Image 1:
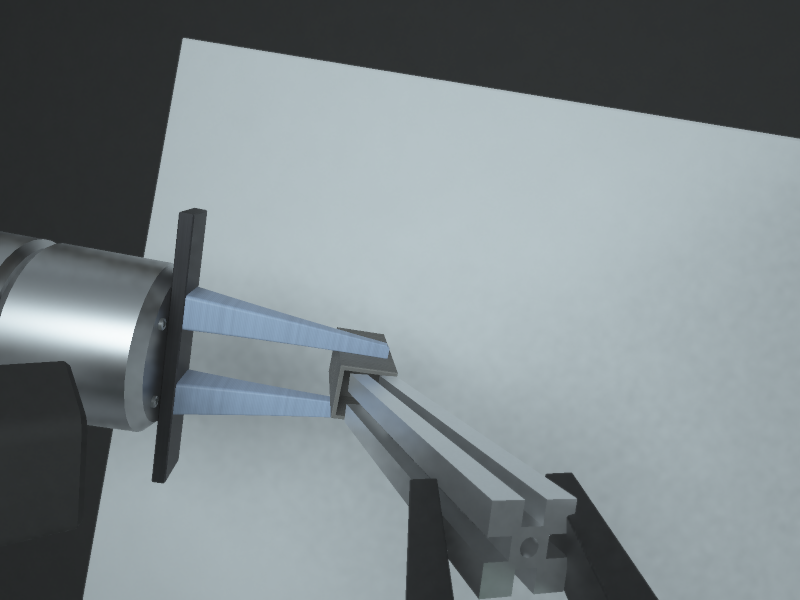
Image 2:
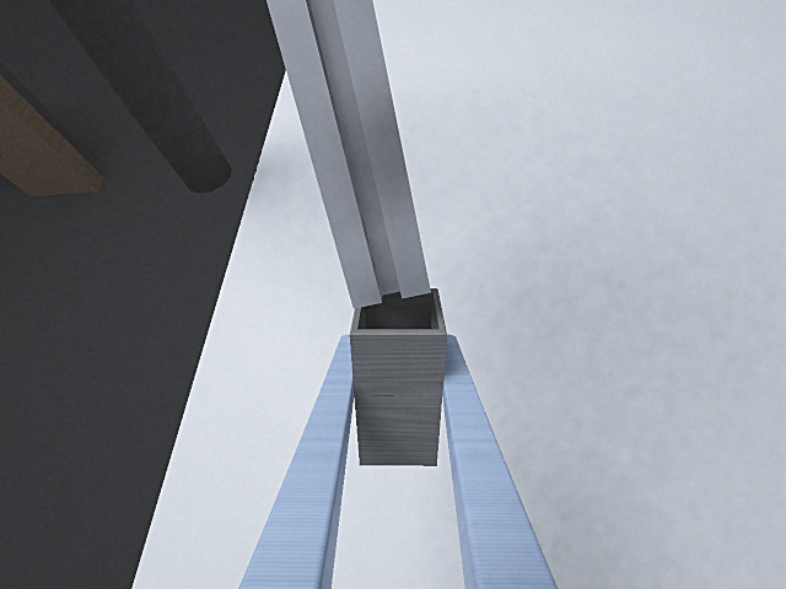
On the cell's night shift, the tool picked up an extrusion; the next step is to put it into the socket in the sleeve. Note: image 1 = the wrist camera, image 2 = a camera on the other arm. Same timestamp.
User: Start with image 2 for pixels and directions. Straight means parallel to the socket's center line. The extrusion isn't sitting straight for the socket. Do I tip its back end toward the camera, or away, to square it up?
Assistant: Toward
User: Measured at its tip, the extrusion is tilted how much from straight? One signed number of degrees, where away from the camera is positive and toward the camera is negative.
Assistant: -9°
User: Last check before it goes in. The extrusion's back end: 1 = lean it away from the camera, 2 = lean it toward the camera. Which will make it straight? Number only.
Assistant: 2
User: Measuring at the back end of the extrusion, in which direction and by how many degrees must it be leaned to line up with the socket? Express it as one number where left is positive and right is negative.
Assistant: -12°
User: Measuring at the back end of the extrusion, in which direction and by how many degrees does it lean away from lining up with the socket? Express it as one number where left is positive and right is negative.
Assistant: +12°
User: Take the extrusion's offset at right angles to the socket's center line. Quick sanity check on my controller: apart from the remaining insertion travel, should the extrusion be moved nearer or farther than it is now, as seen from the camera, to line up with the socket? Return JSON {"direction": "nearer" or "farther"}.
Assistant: {"direction": "nearer"}
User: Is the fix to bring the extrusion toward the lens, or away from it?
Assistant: Toward the lens, 1.9 mm.
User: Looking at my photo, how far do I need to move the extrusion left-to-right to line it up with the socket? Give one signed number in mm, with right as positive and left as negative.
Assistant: +1.7 mm
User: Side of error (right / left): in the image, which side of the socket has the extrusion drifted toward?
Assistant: Left
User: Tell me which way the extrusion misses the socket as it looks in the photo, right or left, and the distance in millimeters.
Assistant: Left, 1.7 millimeters
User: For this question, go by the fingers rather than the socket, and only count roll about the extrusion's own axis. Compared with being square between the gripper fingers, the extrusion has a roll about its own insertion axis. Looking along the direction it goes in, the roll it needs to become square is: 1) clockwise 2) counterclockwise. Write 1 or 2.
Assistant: 2
